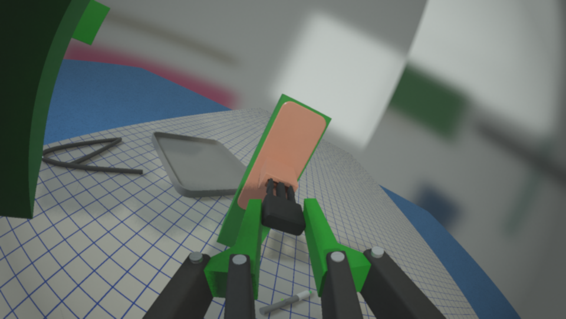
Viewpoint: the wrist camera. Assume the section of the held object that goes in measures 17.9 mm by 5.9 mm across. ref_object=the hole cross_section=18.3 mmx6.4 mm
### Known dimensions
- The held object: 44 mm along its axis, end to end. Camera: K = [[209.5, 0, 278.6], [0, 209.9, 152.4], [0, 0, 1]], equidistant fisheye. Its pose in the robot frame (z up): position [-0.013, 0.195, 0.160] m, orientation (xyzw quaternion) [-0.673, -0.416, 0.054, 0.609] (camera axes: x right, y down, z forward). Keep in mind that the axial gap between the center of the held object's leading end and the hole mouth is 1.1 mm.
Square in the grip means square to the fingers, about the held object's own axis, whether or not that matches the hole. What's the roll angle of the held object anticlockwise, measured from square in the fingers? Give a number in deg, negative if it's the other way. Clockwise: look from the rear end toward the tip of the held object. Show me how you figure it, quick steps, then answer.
Across its tip, its midline runs from x=268, y=181 to x=290, y=189
Square in the fingers, that would run from x=267, y=185 to x=291, y=185
So it's rolled about 23° clockwise
So: -23
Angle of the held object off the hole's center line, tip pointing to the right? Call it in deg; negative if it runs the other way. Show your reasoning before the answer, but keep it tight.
Tip at x=279, y=185
30 mm back along its center line: x=282, y=210
If it were straight, that would be at x=281, y=209
The difference has a component of 1.0 px to the right
At about 1.85 px/mm, that's 1.0 / 1.85 = 0.5 mm
Its rear end leans asin(0.5 / 30) = 1° that way, so its tip points to the left
So: -1
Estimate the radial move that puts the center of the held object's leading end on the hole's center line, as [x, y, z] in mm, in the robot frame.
[0.0, 0.0, -2.1]
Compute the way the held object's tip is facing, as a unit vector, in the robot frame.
[-0.73, 0.68, 0.00]
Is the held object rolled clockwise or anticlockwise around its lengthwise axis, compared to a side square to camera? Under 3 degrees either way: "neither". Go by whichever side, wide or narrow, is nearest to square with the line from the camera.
Clockwise
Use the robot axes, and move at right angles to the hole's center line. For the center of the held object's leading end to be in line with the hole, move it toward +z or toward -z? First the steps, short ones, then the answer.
Move to the right ≈ -1.0 mm, along [0.61, 0.63, 0.48]
Move further from the camera ≈ 1.8 mm, along [0.34, 0.34, -0.88]
z: -1.0 × 0.48 + 1.8 × -0.88 = -2.1 mm
So: -z
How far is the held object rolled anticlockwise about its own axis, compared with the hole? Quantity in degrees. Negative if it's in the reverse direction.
2
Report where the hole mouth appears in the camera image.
x=278, y=187
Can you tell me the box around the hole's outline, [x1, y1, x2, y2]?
[264, 178, 292, 196]
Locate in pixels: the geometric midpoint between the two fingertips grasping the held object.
x=282, y=211
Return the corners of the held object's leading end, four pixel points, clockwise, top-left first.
x=270, y=177, x=292, y=185, x=288, y=193, x=267, y=185
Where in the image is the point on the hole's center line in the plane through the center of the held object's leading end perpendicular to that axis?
x=278, y=188
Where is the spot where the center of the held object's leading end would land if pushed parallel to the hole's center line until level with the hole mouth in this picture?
x=279, y=184
